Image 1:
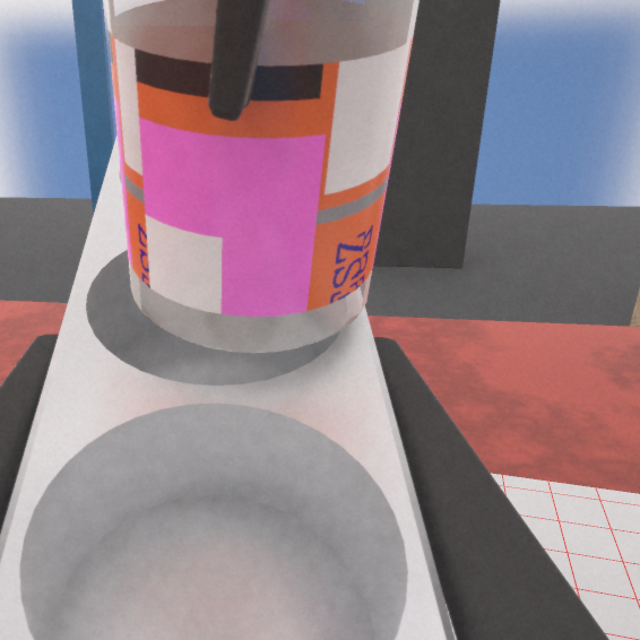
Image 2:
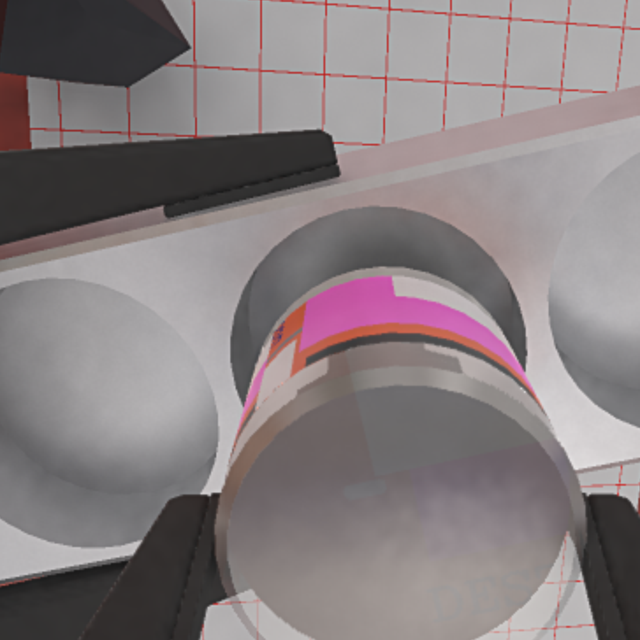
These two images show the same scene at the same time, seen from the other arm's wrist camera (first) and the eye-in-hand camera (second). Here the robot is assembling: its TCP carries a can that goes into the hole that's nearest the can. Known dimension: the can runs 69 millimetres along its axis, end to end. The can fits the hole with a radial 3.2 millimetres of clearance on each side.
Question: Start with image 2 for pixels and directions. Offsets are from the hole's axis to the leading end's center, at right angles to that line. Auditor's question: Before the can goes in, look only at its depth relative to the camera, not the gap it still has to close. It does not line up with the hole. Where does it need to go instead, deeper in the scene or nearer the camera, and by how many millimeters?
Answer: Nearer the camera, 7.1 mm
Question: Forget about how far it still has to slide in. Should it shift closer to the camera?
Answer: Yes
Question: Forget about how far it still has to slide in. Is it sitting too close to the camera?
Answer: No
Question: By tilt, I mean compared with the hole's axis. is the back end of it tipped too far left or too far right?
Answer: right
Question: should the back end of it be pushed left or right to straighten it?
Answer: left
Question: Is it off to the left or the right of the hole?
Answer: right
